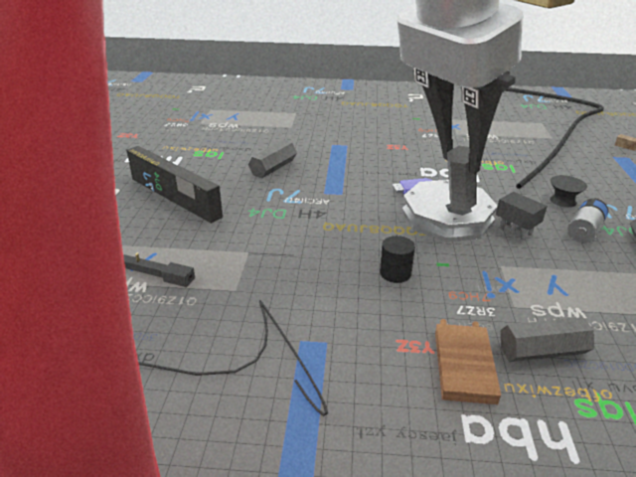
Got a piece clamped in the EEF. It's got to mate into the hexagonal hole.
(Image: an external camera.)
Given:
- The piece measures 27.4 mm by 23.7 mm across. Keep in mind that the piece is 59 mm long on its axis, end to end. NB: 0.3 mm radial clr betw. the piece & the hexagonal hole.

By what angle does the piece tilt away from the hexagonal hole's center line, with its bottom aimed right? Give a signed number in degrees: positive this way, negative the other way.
8.2
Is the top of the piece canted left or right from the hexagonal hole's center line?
left
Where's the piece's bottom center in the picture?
(463,202)
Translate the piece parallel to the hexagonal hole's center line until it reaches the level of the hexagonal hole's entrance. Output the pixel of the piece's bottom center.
(461,208)
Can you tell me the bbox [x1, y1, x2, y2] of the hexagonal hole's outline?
[445, 201, 472, 215]
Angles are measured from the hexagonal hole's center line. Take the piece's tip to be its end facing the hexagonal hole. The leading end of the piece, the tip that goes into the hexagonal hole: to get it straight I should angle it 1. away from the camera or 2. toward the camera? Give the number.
2
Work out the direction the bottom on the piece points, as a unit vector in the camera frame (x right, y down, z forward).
[0.20, 0.69, 0.70]
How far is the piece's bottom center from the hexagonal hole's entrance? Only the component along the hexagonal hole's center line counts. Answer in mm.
6.8 mm
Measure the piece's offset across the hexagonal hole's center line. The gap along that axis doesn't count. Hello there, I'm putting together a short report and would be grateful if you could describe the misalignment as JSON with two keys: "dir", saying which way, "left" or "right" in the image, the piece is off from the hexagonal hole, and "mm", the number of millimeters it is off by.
{"dir": "right", "mm": 3.0}
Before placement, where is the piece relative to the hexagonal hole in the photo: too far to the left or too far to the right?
It's too far to the right.
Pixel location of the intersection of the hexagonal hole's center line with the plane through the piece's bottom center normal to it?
(459,202)
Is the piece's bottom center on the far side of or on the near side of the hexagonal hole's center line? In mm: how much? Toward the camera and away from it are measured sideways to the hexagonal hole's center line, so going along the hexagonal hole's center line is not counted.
far side, 1.1 mm
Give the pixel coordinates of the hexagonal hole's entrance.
(458,208)
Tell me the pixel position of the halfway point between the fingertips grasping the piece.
(461,165)
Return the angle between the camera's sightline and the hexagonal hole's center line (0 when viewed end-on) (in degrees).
60.6°
